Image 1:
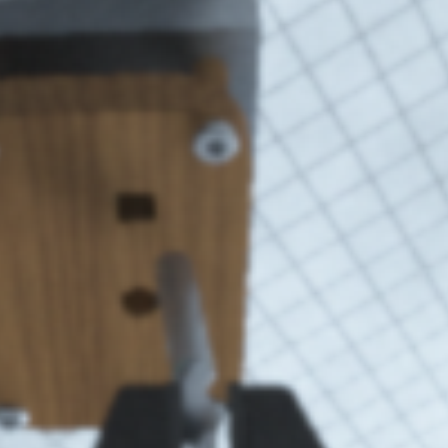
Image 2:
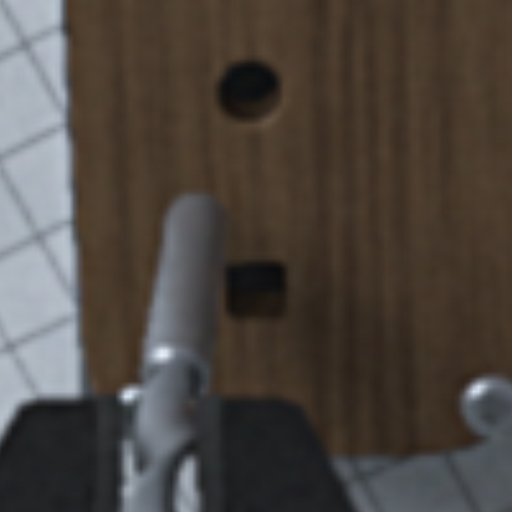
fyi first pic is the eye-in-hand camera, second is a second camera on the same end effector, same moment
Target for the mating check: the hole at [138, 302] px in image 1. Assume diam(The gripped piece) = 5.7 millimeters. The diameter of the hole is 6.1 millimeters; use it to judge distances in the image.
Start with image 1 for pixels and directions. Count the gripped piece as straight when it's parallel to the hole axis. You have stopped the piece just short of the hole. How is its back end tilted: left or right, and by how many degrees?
Right, 4.1°
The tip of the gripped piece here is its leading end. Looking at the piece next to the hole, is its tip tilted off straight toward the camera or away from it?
Its tip is tilted off away from the camera.
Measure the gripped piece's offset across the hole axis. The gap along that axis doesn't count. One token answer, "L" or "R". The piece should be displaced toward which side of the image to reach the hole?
L
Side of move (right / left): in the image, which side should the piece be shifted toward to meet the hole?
Left
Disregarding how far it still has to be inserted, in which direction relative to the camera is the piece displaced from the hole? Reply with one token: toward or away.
toward
